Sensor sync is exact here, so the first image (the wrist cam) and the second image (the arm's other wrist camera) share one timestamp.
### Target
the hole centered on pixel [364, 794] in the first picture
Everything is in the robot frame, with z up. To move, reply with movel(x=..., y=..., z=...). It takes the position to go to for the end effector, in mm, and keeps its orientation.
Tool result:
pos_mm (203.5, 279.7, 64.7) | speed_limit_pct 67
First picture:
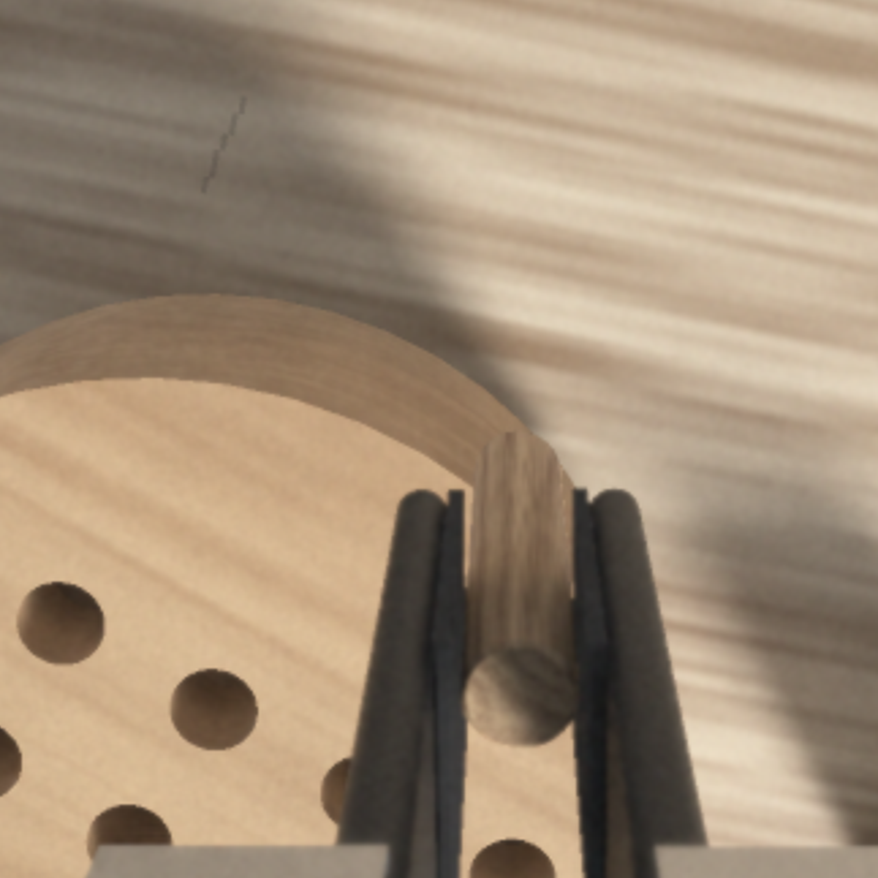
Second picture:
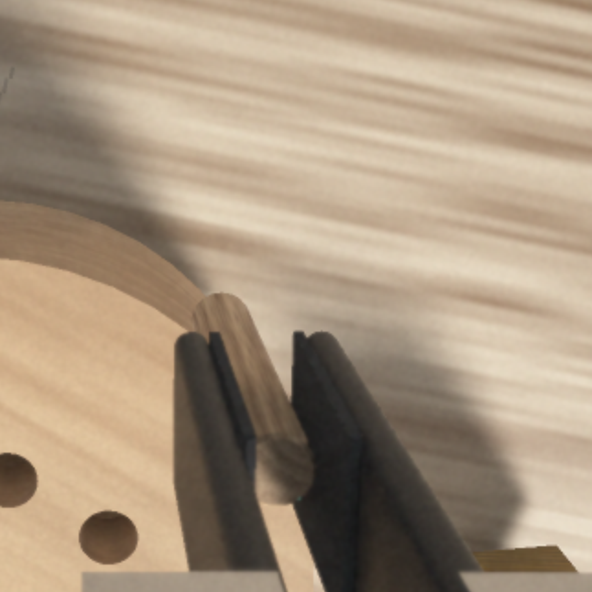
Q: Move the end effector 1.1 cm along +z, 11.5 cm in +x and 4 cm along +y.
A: movel(x=318.5, y=319.7, z=75.7)

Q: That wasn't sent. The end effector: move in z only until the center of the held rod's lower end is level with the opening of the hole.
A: movel(x=203.5, y=279.7, z=61.7)
